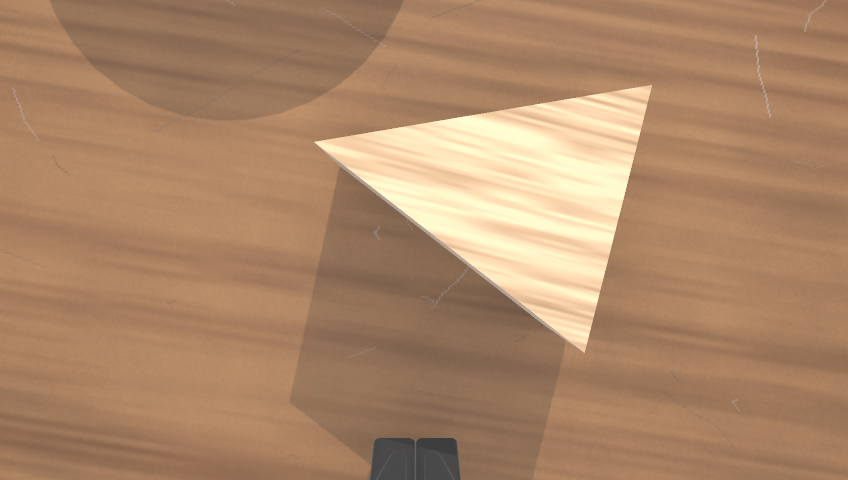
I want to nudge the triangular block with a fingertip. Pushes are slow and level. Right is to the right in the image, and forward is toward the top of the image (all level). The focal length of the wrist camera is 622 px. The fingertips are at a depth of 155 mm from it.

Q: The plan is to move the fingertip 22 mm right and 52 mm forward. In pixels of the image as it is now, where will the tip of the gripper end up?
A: [503, 253]

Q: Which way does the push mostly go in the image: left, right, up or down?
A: up

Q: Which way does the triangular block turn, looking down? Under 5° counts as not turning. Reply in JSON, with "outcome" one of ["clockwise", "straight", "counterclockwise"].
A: {"outcome": "counterclockwise"}
